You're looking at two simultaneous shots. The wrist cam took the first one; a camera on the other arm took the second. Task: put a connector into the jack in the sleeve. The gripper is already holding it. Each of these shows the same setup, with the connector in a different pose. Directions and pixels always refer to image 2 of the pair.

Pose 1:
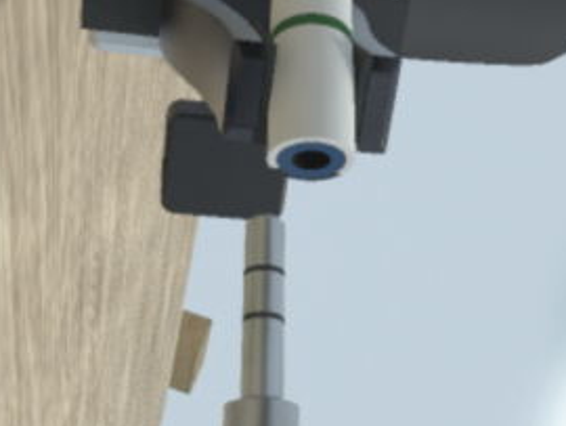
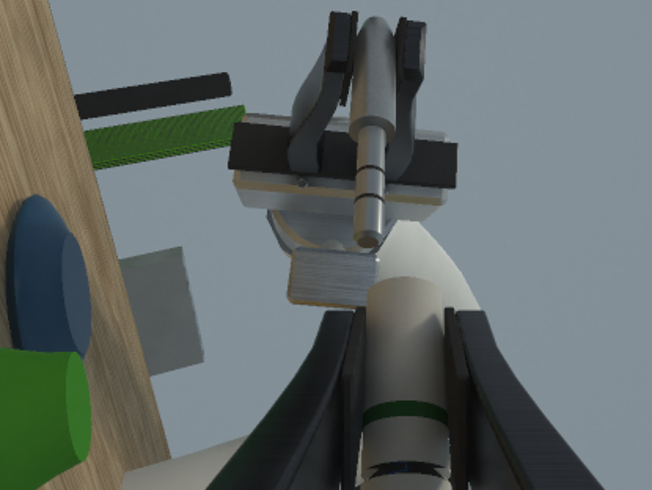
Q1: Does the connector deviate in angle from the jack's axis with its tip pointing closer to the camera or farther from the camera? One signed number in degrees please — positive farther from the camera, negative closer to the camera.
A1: 0
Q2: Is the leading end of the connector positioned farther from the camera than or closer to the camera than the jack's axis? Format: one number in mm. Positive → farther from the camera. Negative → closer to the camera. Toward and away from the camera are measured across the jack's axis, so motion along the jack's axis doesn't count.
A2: -0.6
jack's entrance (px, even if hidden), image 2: [404, 295]

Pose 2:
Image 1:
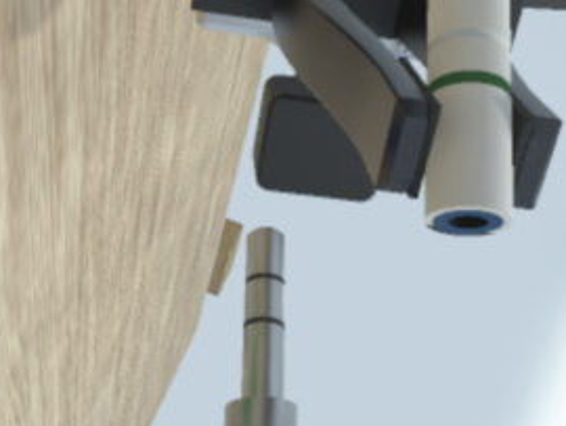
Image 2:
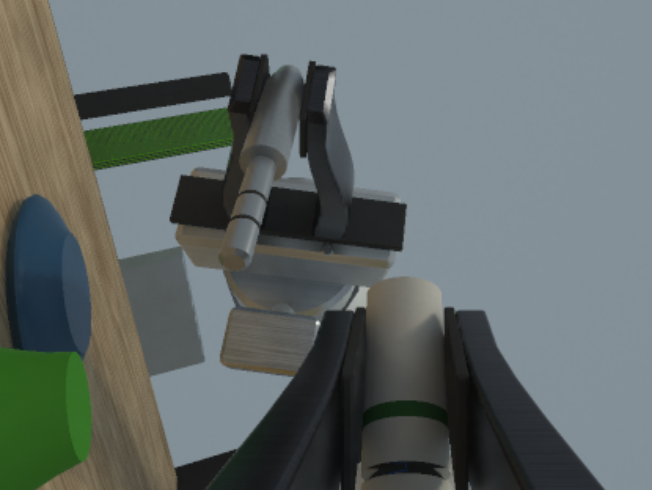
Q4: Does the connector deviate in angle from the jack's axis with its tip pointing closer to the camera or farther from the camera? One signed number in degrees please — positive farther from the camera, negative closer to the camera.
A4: -12
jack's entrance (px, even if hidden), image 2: [404, 295]

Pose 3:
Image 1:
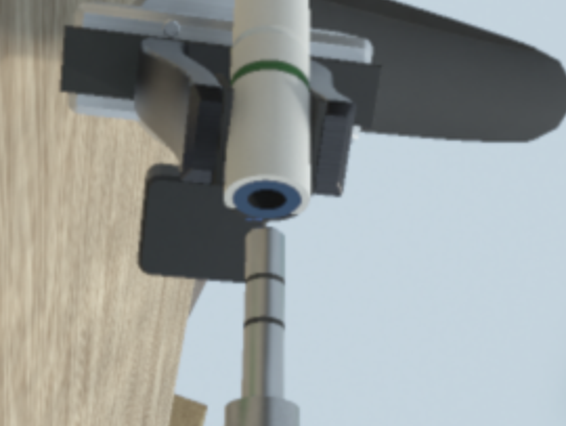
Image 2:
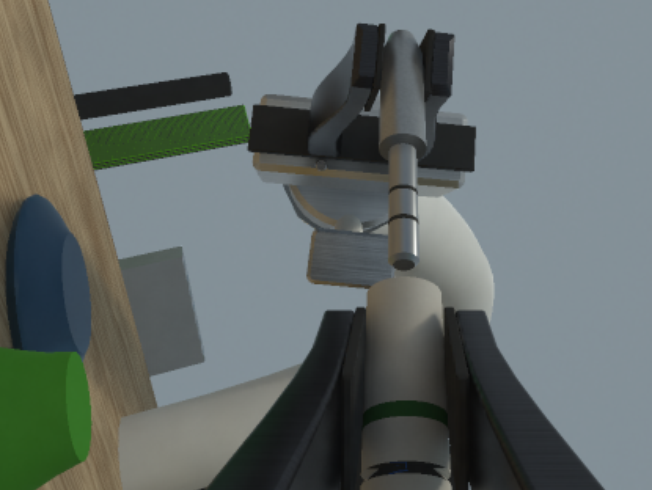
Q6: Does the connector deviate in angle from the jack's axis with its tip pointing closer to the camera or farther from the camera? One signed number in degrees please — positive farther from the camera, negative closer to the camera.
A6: 0
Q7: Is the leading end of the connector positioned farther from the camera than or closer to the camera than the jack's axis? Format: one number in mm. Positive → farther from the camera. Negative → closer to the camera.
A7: 0.0
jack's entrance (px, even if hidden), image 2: [404, 295]

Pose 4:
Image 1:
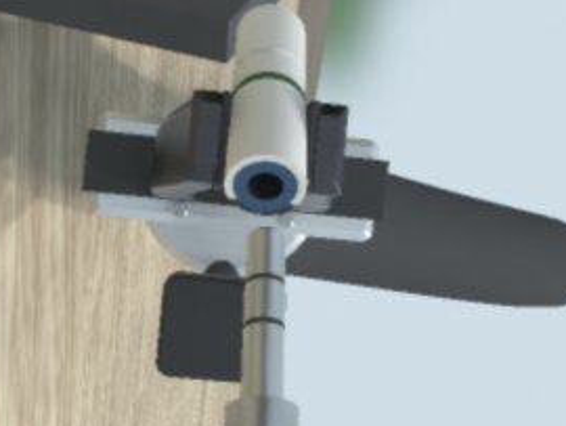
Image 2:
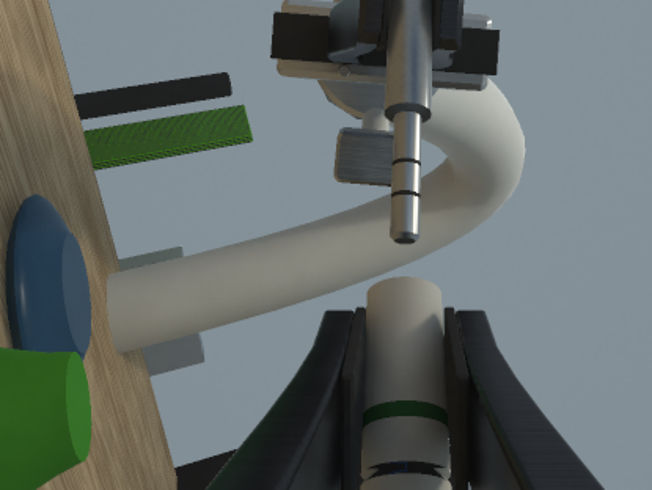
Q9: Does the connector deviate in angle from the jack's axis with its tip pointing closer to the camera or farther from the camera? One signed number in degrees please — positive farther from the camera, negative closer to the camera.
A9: 14
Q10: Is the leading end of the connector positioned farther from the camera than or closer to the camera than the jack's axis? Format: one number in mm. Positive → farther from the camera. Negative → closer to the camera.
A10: 1.4
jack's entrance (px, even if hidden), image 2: [404, 295]
